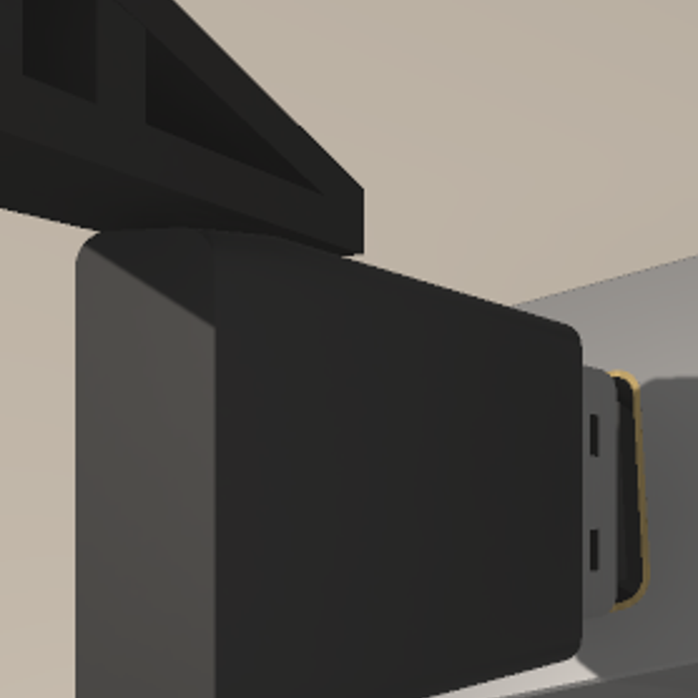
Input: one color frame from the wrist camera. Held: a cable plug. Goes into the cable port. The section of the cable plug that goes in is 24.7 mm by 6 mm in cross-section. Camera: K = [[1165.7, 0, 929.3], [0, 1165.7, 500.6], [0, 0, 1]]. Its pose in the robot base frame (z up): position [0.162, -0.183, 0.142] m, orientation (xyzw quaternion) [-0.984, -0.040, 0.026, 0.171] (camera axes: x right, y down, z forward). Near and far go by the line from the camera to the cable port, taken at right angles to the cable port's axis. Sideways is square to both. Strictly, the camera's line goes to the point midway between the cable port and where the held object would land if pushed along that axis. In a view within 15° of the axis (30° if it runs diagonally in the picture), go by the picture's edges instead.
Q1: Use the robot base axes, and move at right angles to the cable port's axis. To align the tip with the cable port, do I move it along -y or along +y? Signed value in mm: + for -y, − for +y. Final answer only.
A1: -1.9
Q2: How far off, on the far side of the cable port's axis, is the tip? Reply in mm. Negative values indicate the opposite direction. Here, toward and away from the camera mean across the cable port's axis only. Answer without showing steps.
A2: -1.0
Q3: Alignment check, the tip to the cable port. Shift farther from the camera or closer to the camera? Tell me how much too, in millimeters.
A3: Farther, 1.0 mm
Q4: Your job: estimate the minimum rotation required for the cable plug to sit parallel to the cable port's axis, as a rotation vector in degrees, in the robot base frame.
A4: [-17, -4, -4]
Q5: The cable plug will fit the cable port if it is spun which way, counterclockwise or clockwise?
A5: counterclockwise
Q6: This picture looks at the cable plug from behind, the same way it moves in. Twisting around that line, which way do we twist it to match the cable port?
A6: Counterclockwise.
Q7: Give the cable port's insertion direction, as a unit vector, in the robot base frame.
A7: [0.21, 0.05, -0.98]
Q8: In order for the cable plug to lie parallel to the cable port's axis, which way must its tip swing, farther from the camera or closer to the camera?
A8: Closer
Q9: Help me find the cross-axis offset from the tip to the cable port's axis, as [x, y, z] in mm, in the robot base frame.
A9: [-0.1, 1.9, 0.1]
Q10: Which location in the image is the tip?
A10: (589, 493)
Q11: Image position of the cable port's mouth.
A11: (610, 487)
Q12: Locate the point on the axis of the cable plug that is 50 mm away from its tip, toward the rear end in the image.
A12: (172, 487)
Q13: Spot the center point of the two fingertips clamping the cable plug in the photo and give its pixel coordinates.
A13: (292, 489)
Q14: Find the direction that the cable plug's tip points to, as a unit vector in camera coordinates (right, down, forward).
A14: [0.19, 0.00, 0.98]
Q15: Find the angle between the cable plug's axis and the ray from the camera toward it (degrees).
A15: 27°
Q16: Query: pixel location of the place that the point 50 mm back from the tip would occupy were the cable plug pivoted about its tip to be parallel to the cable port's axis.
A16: (154, 237)
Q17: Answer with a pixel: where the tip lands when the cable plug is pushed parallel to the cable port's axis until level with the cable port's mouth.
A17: (608, 504)
